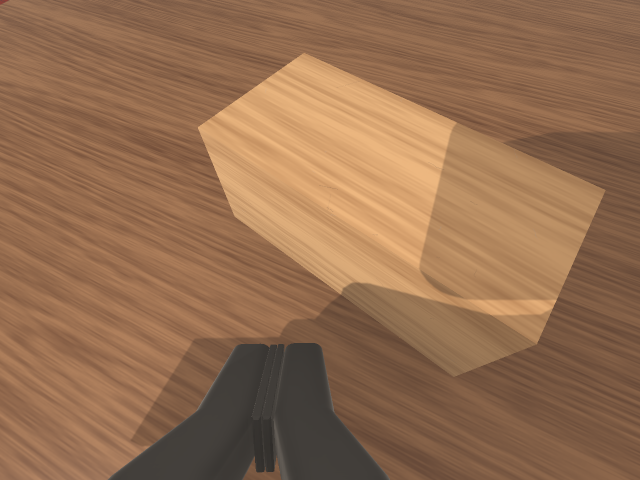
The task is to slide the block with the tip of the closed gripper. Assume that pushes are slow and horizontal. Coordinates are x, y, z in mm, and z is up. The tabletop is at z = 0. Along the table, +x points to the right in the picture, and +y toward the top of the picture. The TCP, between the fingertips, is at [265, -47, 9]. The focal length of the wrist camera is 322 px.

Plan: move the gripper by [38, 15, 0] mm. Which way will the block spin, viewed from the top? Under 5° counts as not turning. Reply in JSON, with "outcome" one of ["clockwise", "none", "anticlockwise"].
{"outcome": "anticlockwise"}

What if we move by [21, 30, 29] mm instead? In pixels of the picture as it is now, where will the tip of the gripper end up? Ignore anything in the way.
[374, 181]

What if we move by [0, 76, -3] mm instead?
[293, 141]

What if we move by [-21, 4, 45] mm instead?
[52, 266]

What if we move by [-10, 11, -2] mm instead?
[243, 319]

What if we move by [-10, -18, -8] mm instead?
[232, 458]

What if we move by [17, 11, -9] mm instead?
[347, 329]

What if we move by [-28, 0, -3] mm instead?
[163, 367]
